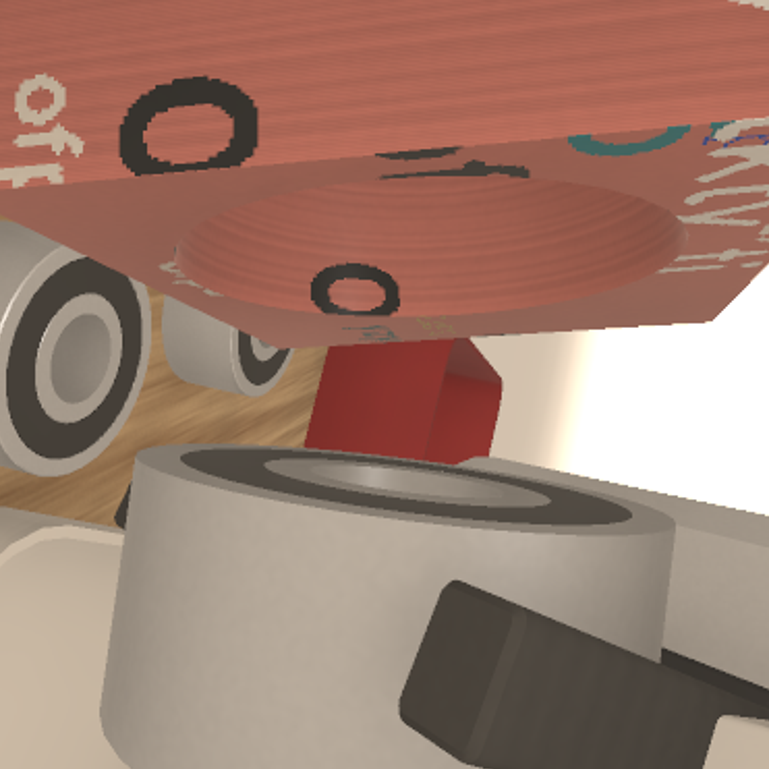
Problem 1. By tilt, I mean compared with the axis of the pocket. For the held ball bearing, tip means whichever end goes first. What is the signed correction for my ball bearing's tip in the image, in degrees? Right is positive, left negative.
-9°
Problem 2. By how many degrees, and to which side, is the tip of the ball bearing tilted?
9° to the right
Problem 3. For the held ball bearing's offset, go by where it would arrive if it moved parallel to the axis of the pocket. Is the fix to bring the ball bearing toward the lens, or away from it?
Away from the lens, 1.7 mm.
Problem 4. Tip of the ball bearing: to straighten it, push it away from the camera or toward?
Away
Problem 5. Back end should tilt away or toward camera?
toward
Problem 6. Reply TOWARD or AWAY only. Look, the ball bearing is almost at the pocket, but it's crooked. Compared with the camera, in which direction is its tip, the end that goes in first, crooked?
TOWARD
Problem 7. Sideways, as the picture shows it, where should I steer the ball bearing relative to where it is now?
Further right
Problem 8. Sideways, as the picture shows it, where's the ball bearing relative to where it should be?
Too far left
